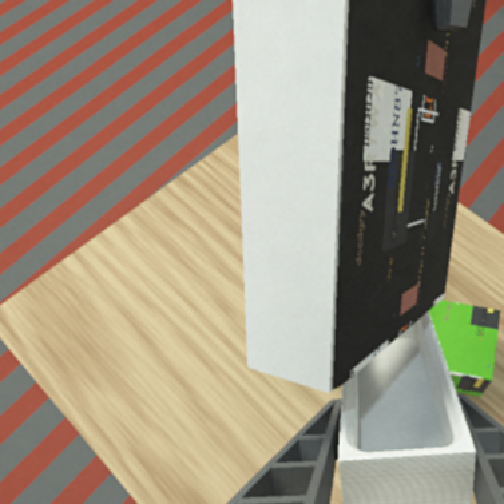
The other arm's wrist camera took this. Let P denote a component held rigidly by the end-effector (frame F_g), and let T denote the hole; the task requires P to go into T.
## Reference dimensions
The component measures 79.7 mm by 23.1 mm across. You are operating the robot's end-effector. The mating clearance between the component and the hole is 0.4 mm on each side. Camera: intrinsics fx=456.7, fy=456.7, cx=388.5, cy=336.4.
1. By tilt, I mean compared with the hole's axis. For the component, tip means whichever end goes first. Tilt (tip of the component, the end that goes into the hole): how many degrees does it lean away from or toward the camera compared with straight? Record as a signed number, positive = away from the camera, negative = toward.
-4.4°
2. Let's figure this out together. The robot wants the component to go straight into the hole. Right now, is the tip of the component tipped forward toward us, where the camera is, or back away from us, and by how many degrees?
Forward toward us, 4.4 degrees.
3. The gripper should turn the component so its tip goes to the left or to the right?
So the tip goes to the right.
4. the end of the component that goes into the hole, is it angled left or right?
left
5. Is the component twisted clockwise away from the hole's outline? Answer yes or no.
Yes
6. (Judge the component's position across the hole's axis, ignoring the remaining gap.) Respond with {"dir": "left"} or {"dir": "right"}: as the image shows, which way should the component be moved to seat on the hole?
{"dir": "right"}
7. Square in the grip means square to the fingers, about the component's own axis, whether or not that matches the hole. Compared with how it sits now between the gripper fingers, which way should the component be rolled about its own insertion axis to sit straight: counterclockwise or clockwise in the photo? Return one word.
clockwise
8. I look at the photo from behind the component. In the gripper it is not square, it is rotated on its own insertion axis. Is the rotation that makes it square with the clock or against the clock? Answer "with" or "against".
with
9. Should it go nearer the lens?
No
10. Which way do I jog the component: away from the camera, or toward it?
away
